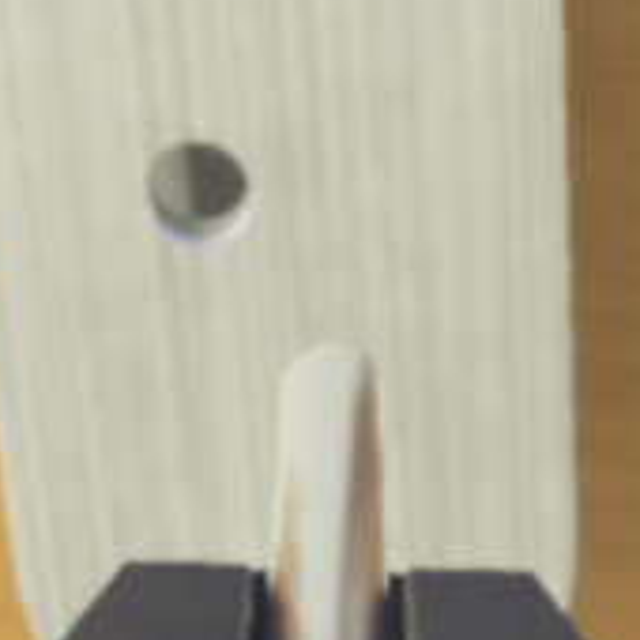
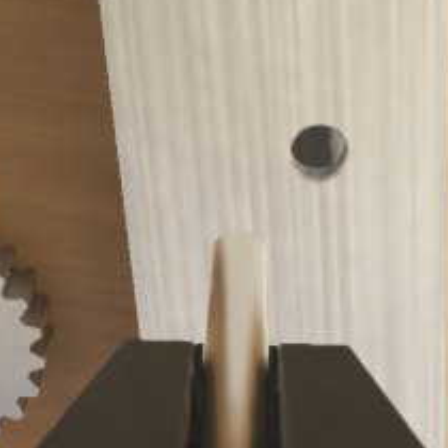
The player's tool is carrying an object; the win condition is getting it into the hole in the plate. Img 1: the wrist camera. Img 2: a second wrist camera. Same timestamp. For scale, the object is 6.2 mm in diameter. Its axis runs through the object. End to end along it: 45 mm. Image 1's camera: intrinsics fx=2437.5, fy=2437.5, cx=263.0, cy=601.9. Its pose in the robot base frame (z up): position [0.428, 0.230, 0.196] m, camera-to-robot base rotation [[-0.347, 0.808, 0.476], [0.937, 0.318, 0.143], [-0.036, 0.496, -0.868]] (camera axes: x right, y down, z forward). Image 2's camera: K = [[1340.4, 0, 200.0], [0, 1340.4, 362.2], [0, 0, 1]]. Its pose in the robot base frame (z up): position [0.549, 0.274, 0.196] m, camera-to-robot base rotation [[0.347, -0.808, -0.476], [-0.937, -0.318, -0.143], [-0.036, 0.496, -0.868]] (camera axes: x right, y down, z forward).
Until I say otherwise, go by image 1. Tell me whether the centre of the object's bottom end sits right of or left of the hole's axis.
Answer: Right
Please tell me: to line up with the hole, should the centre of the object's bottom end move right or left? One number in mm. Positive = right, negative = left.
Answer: -10.4
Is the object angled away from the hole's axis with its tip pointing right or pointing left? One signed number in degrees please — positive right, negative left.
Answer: 0
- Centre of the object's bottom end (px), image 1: (333, 390)
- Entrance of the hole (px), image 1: (198, 193)
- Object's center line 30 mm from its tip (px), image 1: (327, 634)
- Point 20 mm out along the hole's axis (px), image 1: (180, 297)
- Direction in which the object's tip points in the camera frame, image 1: [0.04, -0.50, 0.87]
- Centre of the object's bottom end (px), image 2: (238, 254)
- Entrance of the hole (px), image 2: (318, 153)
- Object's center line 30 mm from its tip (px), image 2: (235, 390)
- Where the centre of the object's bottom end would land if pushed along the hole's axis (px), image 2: (241, 149)
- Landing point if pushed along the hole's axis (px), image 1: (338, 200)
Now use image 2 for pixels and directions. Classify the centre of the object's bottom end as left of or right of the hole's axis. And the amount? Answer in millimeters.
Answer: Left, 10.3 mm
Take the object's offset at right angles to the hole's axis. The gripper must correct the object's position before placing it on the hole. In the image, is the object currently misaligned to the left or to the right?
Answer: To the left
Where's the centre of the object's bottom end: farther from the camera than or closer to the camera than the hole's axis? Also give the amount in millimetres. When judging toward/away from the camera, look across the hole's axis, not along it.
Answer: Closer, 1.2 mm
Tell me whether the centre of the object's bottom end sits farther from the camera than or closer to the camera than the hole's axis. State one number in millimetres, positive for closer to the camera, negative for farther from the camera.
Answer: 1.2
